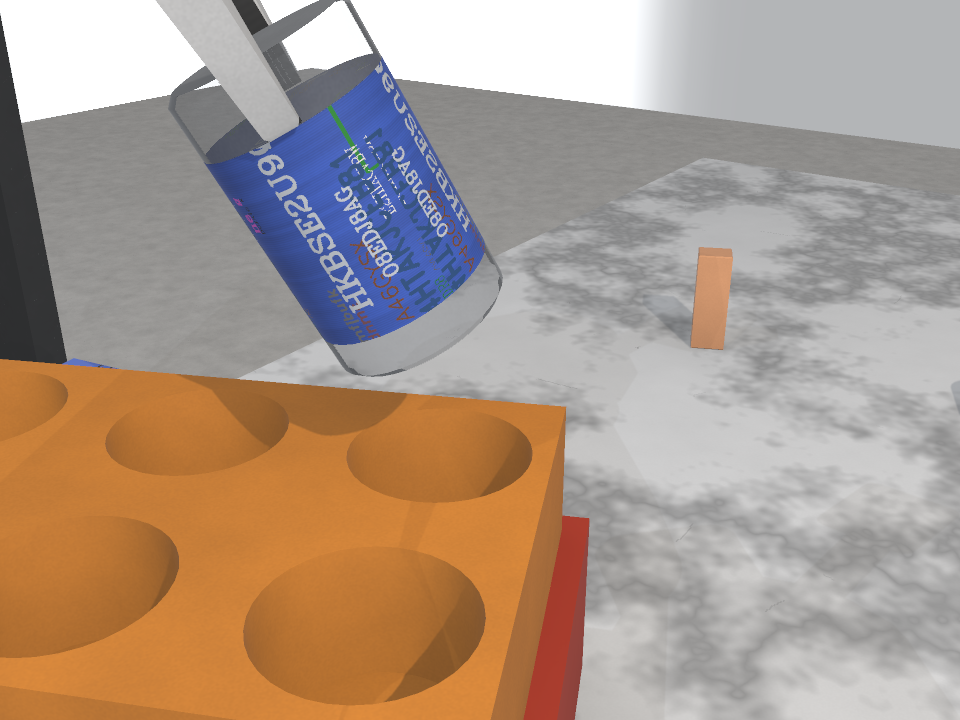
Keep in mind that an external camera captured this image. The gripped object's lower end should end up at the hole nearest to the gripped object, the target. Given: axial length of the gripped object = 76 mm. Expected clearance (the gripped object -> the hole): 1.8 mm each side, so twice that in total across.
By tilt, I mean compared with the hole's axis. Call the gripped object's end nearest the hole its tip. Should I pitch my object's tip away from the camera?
No.

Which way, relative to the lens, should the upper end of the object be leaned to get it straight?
Away from the lens

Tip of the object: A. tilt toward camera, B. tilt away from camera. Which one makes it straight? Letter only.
A

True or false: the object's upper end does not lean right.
true

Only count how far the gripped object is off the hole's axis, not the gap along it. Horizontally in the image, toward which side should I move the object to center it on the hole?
The right.

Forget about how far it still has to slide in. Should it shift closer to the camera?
No
